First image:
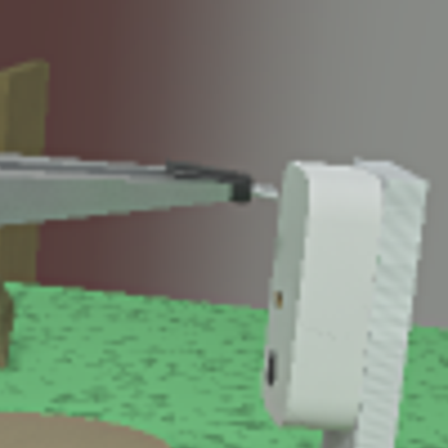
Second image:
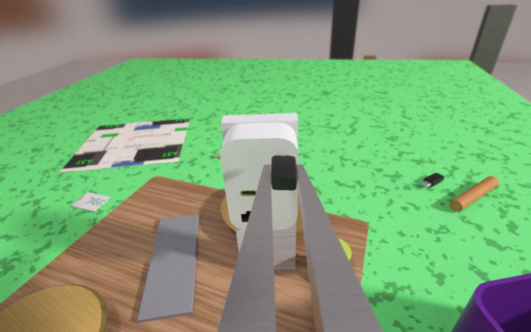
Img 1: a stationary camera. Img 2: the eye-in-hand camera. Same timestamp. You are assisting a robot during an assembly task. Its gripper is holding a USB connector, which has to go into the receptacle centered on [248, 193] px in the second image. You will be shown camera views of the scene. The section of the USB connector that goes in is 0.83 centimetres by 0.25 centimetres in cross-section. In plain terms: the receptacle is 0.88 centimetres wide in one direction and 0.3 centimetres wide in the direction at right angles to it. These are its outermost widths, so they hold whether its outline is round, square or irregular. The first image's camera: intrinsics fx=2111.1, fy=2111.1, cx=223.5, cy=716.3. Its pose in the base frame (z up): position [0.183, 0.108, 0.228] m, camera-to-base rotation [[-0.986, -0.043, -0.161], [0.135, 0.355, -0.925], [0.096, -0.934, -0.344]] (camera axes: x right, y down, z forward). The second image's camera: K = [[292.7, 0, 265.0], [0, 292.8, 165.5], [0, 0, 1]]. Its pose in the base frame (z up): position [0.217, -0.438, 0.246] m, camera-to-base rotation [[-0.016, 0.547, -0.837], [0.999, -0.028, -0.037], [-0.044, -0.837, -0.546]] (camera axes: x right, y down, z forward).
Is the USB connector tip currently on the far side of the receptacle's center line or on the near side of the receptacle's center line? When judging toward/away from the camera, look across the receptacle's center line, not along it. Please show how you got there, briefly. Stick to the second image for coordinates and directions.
The second image: tip at (283, 155), receptacle at (248, 193)
The first image: tip at (276, 194), receptacle at (278, 299)
Let g be the gap along the axis, d the offset away from the second image's camera, and s the offset to the right in the second image
s ≈ 18.3 mm
In the second image it looks -20.9 mm out along the axis: 0.63 g + 0.78 d - 0.07 s = -20.9
In the first image it looks 2.8 mm out along the axis: 0.98 g + 0.04 d - 0.17 s = 2.8
Solving: g = 7.3 mm, d = -31.0 mm
=> Near side
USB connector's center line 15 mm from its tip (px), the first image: (218, 183)
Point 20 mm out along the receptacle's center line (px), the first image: (205, 294)
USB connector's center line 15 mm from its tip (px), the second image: (283, 169)
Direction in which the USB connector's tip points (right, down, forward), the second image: [0.04, -0.47, 0.88]
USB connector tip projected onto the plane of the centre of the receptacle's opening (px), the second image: (282, 148)
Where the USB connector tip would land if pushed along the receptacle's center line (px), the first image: (304, 196)
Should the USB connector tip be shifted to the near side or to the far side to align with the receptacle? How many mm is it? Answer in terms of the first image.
24.2 mm to the far side
